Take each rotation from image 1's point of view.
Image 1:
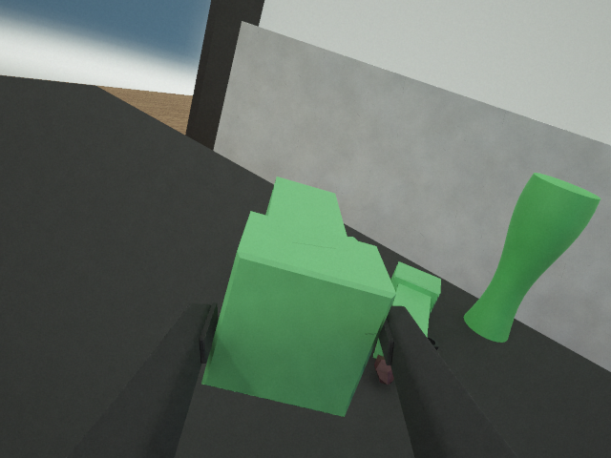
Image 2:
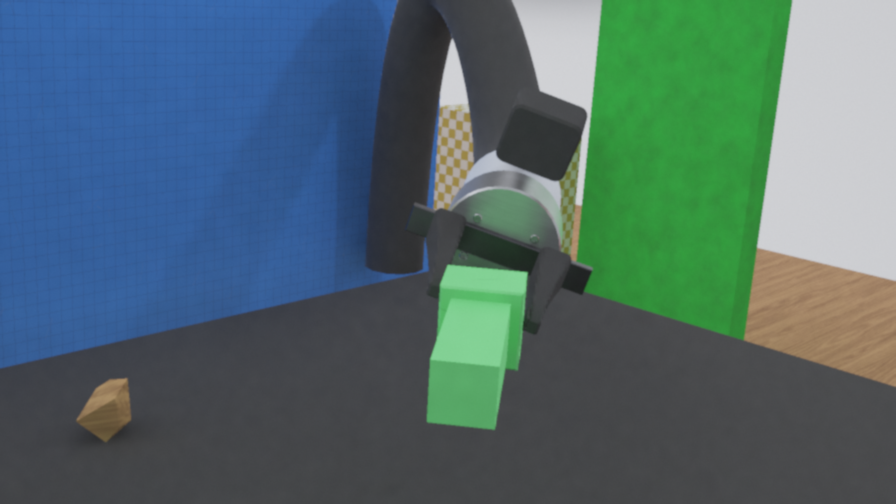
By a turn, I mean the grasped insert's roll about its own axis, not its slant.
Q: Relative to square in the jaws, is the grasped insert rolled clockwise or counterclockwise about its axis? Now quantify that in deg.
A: clockwise, 15.7°
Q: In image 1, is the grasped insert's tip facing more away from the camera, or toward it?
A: away
